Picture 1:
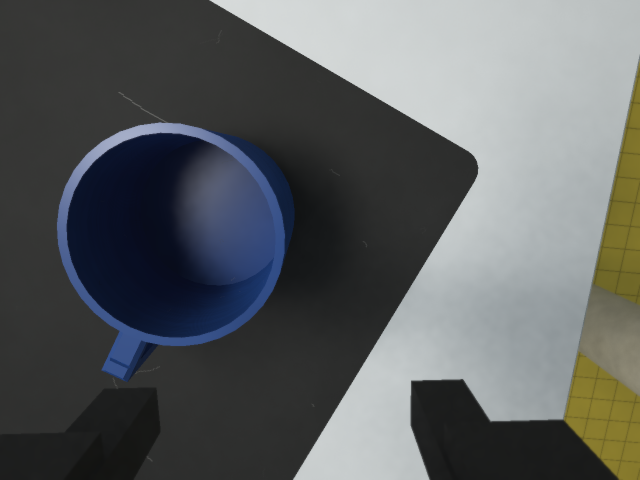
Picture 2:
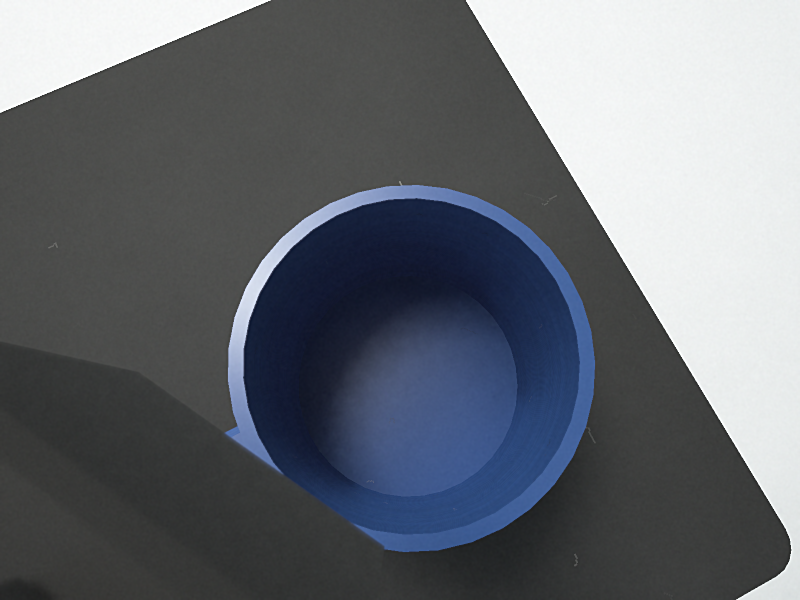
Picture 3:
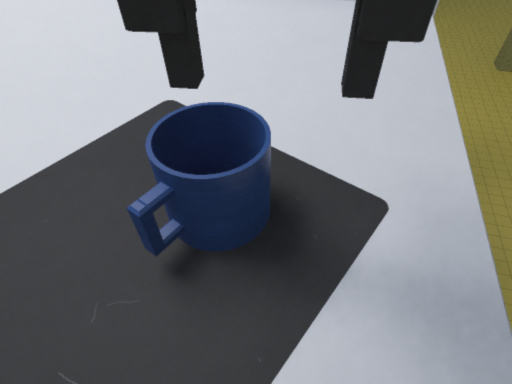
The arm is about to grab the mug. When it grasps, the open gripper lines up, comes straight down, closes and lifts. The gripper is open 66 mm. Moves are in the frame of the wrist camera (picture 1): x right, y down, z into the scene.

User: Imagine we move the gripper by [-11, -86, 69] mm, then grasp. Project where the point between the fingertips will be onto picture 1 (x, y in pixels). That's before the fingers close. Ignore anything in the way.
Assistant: [270, 136]

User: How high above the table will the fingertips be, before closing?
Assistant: 52 mm

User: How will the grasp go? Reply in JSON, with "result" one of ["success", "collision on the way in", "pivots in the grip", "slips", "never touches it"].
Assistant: {"result": "collision on the way in"}

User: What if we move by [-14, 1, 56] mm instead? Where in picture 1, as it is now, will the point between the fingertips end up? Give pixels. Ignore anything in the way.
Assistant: [260, 355]

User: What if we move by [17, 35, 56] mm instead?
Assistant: [340, 442]

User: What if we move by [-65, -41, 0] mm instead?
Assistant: [36, 248]

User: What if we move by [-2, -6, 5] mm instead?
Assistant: [280, 375]

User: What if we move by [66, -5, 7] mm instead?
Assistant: [522, 378]

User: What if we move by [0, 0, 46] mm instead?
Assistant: [294, 359]

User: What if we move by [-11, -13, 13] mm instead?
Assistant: [252, 345]
